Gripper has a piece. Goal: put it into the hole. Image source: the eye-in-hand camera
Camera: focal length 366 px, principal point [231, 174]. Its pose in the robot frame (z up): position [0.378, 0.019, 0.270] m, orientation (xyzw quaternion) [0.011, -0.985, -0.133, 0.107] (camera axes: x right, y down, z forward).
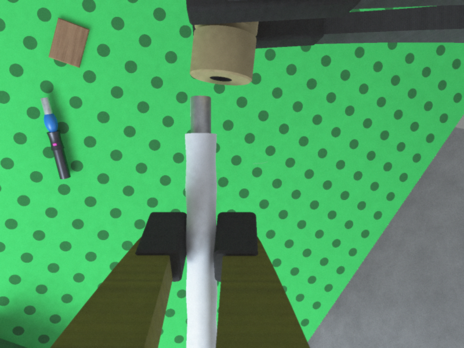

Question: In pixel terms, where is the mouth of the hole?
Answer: [220, 78]
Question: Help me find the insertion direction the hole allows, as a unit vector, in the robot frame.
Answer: [-0.10, -0.98, -0.19]
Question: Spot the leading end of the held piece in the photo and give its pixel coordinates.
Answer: [200, 97]
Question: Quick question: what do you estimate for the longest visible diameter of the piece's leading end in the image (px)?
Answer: 21
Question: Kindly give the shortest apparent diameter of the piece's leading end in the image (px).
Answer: 4
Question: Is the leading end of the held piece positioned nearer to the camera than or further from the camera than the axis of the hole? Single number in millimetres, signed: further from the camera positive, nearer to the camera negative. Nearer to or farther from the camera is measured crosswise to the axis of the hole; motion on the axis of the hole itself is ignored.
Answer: +1.3
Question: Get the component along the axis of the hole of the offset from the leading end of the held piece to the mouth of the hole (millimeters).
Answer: 4.6
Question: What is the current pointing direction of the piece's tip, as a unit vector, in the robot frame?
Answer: [0.00, -0.97, -0.23]
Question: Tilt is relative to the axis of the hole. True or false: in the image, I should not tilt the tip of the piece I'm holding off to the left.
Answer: True
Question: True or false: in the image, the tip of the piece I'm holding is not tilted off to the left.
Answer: False
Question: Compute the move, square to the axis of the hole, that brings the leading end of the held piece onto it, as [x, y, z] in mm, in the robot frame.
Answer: [-4.0, 0.0, 1.9]
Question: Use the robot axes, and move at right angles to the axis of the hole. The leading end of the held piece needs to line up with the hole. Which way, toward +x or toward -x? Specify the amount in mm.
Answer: 4.0 mm -x
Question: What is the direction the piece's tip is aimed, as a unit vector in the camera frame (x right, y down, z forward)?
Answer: [0.00, -1.00, -0.04]
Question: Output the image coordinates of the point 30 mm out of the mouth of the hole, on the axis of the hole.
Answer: [207, 205]
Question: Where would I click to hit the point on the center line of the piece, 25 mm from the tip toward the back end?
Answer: [201, 202]
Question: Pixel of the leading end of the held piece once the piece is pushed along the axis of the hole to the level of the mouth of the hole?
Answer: [202, 77]
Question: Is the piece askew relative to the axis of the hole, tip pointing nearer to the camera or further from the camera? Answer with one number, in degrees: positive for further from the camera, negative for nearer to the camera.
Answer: +1
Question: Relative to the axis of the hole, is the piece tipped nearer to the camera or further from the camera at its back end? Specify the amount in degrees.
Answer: 1° nearer
